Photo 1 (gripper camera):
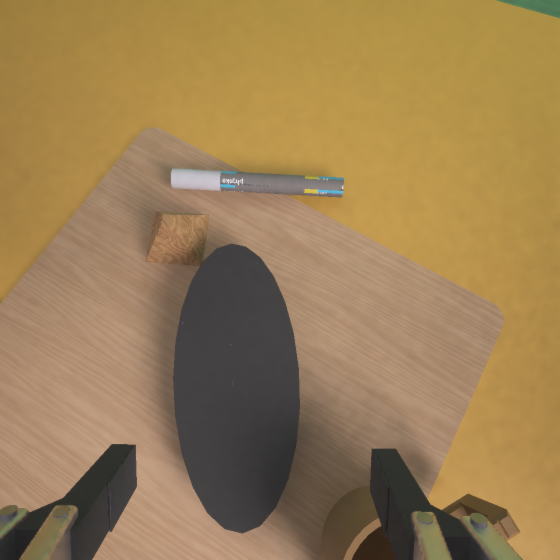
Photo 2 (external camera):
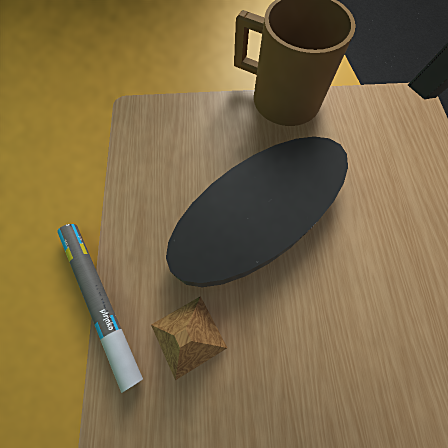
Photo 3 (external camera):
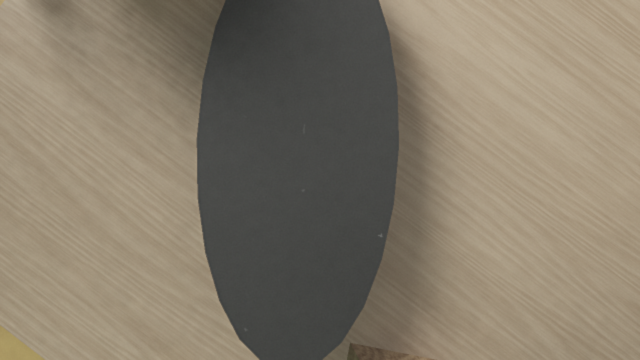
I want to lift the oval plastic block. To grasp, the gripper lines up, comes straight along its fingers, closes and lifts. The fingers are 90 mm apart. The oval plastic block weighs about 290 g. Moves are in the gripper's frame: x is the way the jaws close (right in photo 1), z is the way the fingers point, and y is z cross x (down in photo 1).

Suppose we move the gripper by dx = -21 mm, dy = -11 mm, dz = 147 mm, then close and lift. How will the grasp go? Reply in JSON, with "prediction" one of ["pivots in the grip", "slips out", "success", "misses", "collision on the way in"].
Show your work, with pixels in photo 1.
Open fingertips: (175, 337) and (300, 339)
Their height above the table: 12 mm
Way in: clear.
The fingers overlap it by 19 mm from their tips.
Width at the pads: 83 mm
Once gripped, the pads press on it about 5° from head-on.
Weight: about 290 g
Center of mass: (238, 375)
The pads can hold that.
Answer: {"prediction": "success"}
